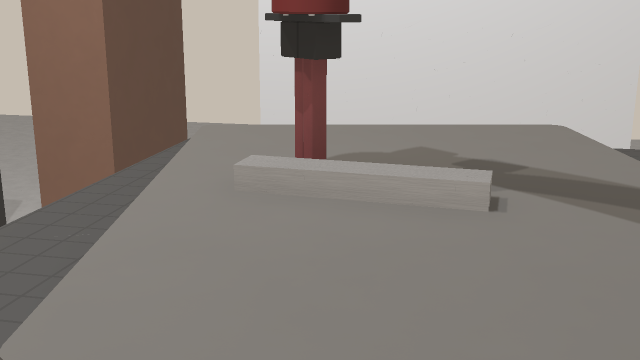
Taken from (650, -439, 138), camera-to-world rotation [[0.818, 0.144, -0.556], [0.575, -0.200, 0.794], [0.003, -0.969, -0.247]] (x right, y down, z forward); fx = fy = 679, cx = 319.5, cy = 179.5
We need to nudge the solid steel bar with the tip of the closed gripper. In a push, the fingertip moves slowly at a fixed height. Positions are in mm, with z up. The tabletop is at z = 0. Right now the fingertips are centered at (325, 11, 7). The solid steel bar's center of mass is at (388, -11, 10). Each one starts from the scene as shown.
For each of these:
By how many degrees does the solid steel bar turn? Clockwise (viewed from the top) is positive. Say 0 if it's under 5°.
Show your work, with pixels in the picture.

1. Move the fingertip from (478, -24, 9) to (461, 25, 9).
Center of mass: (360, 181)
Path: (464, 207) to (470, 187)
Looking along the push, its line passes 81 mm right of the center of mass.
Pushing on the right turns it counterclockwise.
Answer: -19

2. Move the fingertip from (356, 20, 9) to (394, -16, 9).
Center of mass: (360, 181)
Path: (347, 169) to (364, 184)
Looking along the push, its line passes 1 mm left of the center of mass.
That leaves almost no lever to turn it.
Answer: 0
